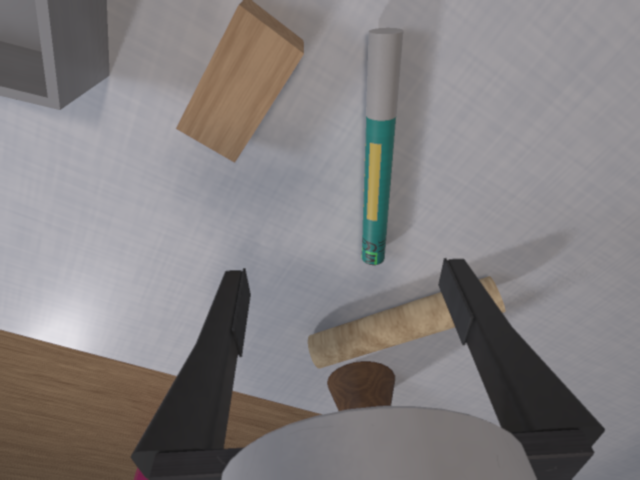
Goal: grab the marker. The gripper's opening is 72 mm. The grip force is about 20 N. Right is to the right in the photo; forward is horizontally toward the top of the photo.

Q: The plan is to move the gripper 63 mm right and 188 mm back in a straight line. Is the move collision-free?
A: Yes.
